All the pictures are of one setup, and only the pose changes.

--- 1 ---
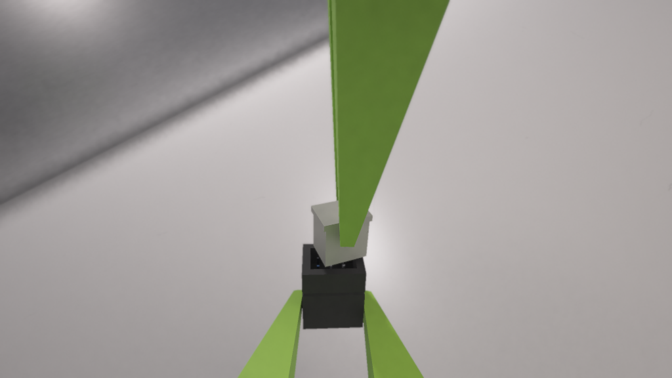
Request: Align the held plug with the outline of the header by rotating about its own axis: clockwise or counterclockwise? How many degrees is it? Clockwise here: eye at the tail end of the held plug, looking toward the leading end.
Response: 19.3° clockwise
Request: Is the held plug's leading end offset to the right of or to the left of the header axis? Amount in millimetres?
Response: 2.1 mm right
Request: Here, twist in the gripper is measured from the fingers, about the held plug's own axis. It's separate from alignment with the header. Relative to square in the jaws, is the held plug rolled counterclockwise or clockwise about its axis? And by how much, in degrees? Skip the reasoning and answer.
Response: 19.4° counterclockwise
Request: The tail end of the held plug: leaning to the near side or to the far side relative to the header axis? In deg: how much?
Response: 4.9° to the near side
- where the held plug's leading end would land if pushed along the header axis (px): [339, 257]
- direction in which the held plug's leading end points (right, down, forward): [-0.03, 0.86, 0.51]

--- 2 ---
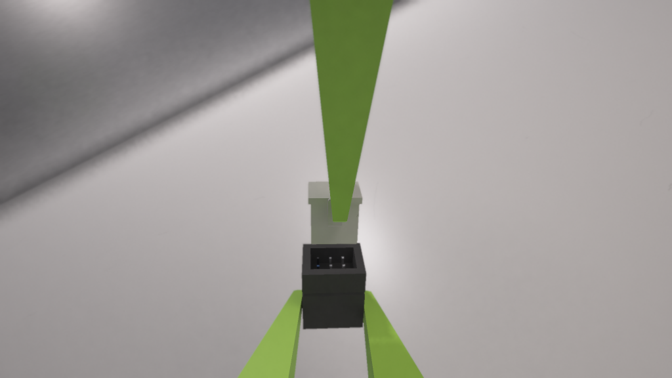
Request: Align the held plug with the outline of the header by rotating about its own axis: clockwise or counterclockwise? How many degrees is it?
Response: 0.0°
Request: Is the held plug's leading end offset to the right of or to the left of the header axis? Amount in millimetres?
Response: 0.0 mm
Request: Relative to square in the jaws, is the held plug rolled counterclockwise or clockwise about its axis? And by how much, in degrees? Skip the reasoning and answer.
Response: 0.0°
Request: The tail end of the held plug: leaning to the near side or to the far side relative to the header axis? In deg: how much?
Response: 0.0°
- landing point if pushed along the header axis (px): [332, 257]
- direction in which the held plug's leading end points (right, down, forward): [-0.02, 0.90, 0.43]

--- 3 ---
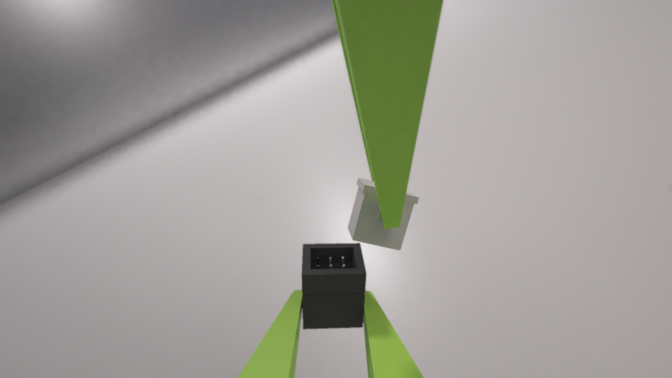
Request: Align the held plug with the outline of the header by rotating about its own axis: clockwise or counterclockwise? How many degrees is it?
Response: 0.0°
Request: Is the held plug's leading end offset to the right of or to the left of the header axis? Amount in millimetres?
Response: 12.1 mm right
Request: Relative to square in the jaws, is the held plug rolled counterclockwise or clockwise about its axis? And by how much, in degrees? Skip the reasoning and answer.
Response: 4.9° clockwise
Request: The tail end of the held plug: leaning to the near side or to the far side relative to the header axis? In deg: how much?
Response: 16.4° to the far side
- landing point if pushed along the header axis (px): [369, 275]
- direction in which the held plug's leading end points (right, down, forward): [-0.25, 0.95, 0.17]

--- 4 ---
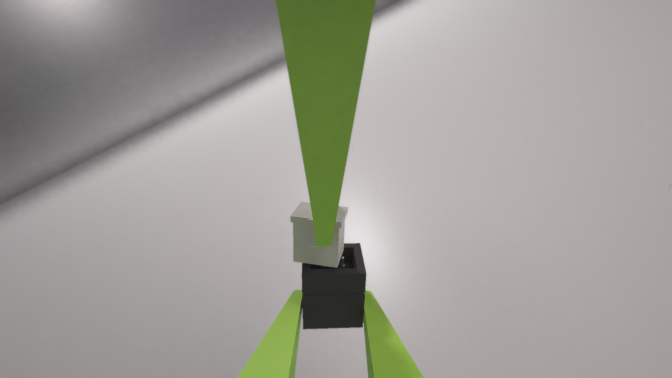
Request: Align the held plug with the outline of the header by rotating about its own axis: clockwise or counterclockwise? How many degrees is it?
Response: 14.8° counterclockwise
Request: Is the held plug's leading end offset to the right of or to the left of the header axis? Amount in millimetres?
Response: 4.5 mm left
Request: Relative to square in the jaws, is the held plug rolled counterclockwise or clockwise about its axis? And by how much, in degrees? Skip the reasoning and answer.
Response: 14.9° clockwise
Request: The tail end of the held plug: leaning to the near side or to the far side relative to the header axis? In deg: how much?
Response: 4.6° to the far side
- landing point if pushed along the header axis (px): [319, 258]
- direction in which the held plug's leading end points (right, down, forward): [-0.04, 0.93, 0.36]

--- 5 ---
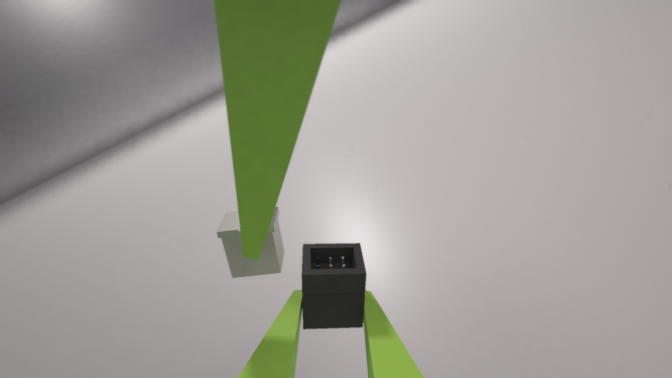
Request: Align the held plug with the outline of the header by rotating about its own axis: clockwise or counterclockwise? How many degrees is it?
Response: 1.4° counterclockwise
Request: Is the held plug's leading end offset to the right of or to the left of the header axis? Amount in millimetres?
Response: 23.1 mm left
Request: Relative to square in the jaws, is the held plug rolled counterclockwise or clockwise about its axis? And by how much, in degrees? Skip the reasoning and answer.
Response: 1.7° counterclockwise
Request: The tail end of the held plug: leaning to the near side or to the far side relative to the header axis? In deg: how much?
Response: 2.0° to the far side
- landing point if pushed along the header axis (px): [260, 274]
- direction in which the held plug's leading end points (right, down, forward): [0.11, 0.90, 0.41]

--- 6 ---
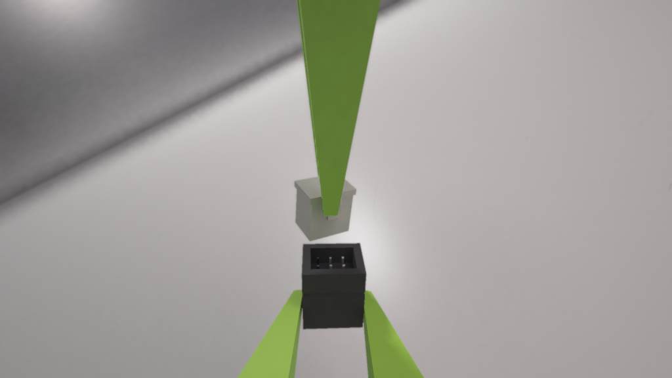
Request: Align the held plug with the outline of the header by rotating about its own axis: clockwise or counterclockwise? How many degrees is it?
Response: 26.3° clockwise
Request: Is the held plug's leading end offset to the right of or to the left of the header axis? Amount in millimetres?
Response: 3.8 mm left
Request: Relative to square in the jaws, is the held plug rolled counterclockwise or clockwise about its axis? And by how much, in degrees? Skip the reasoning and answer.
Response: 23.5° counterclockwise
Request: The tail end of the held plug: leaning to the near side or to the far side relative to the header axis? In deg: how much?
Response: 4.1° to the near side
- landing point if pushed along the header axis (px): [321, 250]
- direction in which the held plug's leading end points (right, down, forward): [-0.09, 0.86, 0.50]

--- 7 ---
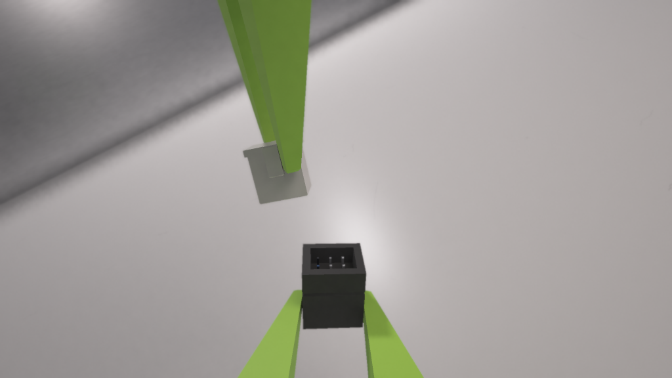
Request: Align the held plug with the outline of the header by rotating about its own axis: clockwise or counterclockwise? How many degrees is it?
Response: 4.5° counterclockwise
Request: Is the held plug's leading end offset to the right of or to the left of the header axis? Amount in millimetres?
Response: 14.2 mm left
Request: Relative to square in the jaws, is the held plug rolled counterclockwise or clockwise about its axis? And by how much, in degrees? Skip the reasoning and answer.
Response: 25.5° clockwise
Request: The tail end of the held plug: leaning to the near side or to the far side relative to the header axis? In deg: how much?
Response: 12.5° to the far side
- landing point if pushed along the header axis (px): [289, 258]
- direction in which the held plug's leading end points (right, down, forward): [0.20, 0.95, 0.24]

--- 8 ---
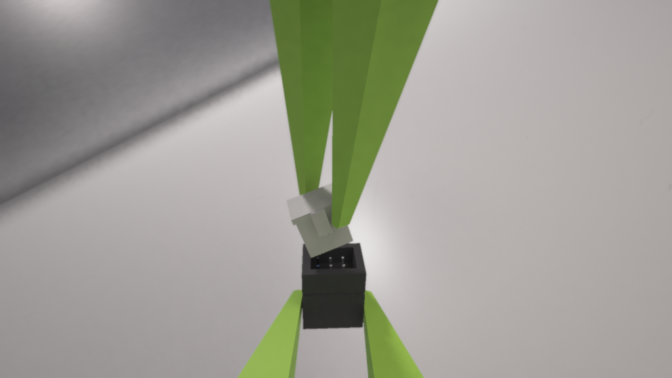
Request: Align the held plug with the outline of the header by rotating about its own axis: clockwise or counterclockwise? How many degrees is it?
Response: 9.6° clockwise
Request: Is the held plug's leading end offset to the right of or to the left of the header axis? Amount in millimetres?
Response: 1.4 mm left
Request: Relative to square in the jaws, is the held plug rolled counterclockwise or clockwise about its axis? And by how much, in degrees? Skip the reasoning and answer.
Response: 23.8° clockwise
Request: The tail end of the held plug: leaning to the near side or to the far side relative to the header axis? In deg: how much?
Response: 7.1° to the near side
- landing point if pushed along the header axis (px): [328, 256]
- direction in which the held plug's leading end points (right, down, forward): [0.28, 0.81, 0.52]
